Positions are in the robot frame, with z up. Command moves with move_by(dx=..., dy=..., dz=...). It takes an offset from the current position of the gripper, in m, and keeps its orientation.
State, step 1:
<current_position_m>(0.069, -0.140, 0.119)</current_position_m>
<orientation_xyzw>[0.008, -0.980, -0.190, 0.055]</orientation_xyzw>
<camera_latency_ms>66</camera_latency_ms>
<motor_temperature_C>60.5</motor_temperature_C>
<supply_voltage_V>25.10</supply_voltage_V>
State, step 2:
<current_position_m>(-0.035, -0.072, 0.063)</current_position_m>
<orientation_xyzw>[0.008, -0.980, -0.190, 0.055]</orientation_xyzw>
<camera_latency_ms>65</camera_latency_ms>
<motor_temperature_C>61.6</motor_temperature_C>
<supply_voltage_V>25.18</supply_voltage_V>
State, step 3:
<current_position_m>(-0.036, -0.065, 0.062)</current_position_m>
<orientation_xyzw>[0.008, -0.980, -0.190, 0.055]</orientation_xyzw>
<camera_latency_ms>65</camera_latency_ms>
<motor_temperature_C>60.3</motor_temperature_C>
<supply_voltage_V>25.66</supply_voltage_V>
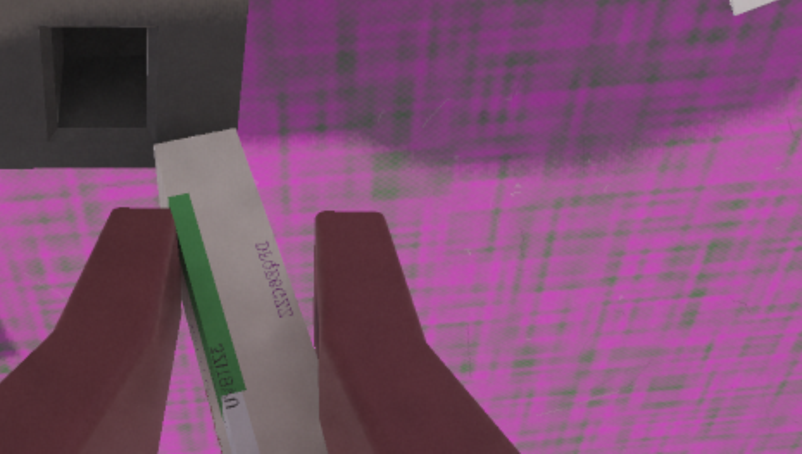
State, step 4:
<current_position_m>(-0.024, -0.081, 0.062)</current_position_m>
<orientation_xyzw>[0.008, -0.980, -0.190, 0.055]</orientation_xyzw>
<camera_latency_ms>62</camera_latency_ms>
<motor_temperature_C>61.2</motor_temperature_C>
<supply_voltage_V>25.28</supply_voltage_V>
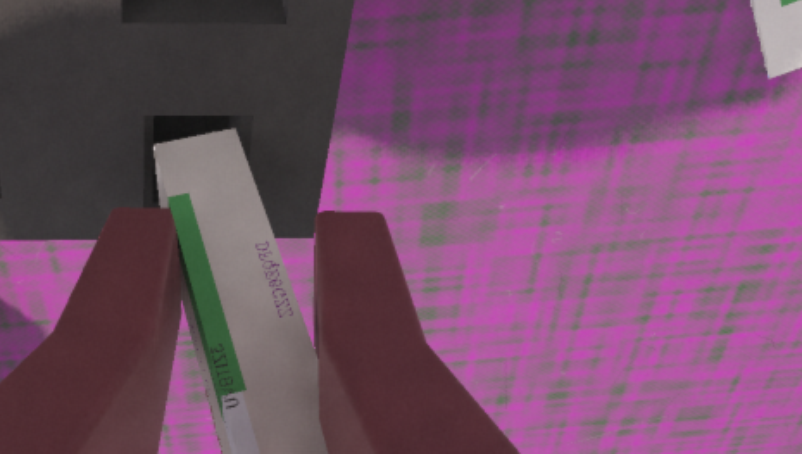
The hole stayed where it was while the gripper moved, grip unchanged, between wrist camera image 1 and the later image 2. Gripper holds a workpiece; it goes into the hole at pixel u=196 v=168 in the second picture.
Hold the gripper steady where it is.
move_by(dx=0.000, dy=0.000, dz=0.000)
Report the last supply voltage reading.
25.28 V
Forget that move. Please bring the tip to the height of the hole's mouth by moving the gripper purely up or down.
move_by(dx=0.000, dy=0.000, dz=-0.001)
